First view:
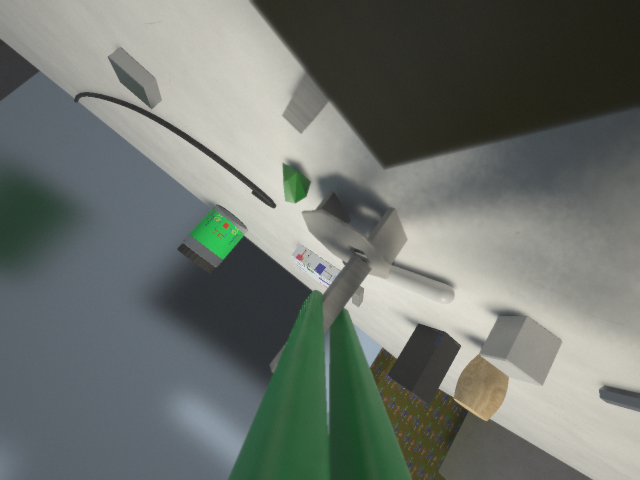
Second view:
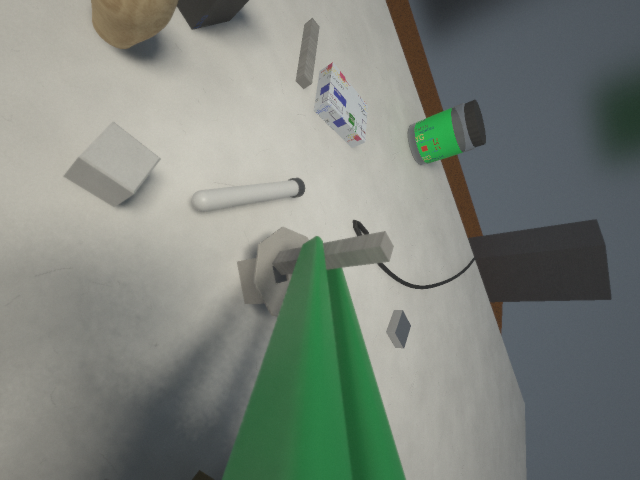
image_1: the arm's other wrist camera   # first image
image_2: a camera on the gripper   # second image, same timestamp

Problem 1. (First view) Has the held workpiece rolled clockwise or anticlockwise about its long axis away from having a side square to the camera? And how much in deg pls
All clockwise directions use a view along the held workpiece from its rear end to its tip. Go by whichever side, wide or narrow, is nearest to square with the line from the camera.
17° clockwise
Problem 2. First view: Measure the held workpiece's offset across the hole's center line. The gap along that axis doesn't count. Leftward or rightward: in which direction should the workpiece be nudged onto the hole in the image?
Leftward
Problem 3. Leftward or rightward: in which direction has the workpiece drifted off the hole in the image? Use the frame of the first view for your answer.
Rightward
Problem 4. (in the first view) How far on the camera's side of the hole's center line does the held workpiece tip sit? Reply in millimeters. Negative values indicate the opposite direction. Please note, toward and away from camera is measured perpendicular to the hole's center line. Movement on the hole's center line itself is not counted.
-5
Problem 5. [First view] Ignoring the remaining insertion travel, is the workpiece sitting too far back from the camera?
Yes.
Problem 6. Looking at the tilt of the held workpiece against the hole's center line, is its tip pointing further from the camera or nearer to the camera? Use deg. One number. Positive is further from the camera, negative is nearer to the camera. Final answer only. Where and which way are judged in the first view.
-1
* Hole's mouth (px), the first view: [358, 253]
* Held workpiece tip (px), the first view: [361, 263]
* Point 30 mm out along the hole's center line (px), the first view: [324, 302]
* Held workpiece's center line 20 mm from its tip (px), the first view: [338, 293]
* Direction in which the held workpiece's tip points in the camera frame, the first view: [0.61, -0.76, 0.22]
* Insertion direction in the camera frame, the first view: [0.58, -0.77, 0.25]
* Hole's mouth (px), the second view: [281, 273]
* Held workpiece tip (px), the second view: [280, 263]
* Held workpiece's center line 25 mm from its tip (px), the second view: [314, 257]
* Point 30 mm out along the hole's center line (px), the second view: [320, 268]
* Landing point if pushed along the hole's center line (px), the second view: [278, 263]
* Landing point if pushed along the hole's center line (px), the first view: [363, 260]
